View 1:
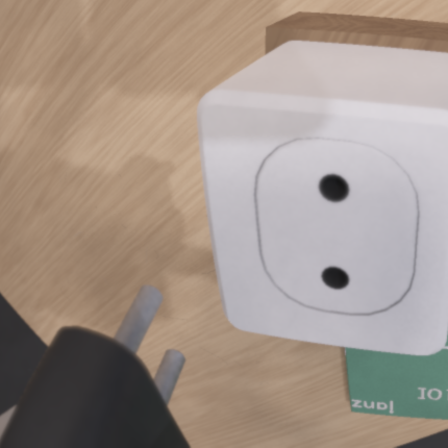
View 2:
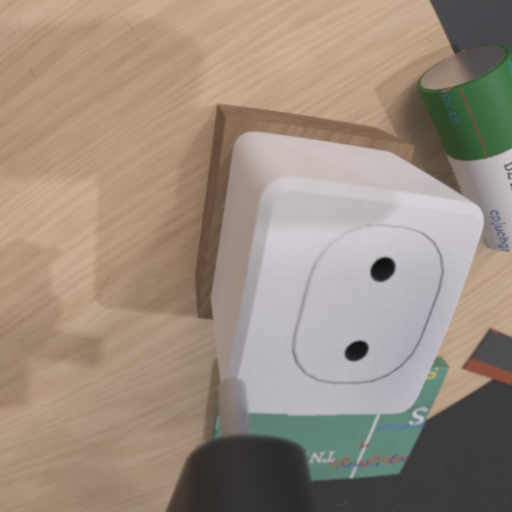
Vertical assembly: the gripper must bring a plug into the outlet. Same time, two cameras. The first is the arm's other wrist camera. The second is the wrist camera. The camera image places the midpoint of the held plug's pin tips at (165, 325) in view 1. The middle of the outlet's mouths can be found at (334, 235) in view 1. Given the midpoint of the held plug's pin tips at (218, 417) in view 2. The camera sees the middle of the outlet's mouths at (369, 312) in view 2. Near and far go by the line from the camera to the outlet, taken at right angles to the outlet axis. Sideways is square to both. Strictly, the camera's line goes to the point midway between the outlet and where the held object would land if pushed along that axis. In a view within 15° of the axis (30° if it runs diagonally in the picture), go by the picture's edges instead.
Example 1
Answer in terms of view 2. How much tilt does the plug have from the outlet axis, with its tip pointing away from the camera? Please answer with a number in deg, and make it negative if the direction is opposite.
-10

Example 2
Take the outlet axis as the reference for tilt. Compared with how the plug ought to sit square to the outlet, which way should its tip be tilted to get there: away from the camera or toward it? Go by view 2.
Away from the camera

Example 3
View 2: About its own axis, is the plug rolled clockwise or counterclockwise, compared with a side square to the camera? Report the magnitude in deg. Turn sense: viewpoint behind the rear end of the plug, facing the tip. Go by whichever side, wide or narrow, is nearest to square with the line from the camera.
Clockwise, 15°

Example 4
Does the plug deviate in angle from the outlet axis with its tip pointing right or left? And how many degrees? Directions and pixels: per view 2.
Right, 5°

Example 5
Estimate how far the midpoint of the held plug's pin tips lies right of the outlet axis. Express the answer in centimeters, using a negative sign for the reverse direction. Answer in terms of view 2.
-3.31

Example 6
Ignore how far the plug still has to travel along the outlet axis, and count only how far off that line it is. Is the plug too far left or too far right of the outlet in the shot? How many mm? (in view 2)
Left, 33.1 mm

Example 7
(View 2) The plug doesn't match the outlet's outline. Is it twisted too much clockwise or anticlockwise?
clockwise

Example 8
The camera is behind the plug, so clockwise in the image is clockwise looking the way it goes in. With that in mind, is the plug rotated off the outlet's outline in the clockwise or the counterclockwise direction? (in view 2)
It's rotated off in the clockwise direction.
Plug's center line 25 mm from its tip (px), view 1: (113, 442)
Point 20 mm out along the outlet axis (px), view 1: (306, 307)
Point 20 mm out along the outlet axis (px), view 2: (408, 374)
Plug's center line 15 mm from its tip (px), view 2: (222, 492)
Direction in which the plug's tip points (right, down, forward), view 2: [0.01, -0.54, 0.84]
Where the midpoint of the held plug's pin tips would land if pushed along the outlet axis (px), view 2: (213, 364)
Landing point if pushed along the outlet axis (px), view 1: (197, 277)

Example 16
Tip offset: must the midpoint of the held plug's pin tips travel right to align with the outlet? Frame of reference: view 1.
Yes
